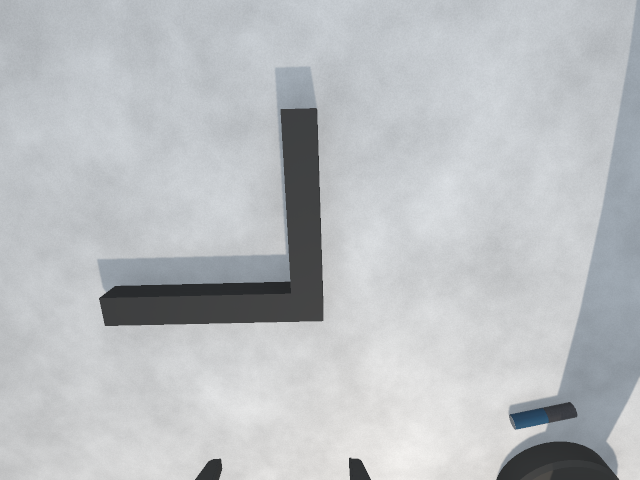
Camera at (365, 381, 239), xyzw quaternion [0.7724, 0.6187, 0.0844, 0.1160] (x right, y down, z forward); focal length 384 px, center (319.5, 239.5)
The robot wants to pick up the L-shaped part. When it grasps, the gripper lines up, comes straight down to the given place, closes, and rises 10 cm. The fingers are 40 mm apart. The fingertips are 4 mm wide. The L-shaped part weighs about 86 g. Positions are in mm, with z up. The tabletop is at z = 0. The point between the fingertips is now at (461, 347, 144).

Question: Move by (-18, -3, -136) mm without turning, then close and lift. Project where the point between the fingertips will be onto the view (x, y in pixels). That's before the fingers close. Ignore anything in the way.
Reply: (294, 262)

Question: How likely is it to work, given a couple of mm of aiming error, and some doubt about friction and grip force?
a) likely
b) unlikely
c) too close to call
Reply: a
